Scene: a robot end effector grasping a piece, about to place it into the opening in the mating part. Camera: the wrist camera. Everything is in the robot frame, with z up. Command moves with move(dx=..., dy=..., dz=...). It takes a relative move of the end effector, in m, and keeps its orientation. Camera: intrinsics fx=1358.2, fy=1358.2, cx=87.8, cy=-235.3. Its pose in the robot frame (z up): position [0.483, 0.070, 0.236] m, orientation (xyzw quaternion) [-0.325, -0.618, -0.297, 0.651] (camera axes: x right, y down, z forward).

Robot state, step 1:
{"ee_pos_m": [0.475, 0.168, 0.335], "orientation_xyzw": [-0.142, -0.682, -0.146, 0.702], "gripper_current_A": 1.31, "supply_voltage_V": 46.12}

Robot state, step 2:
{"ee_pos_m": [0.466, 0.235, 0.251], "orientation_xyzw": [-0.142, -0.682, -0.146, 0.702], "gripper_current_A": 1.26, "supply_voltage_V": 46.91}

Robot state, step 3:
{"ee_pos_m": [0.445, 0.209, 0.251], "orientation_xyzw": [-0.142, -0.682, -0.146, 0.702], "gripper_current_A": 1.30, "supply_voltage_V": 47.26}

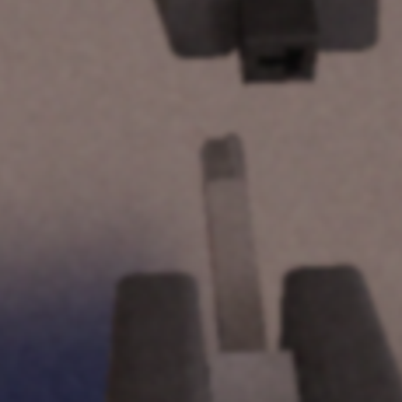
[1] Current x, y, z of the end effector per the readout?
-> [0.445, 0.209, 0.251]

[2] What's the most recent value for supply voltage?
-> 47.26 V

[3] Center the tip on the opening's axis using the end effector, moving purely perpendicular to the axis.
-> move(dx=0.000, dy=-0.001, dz=0.008)
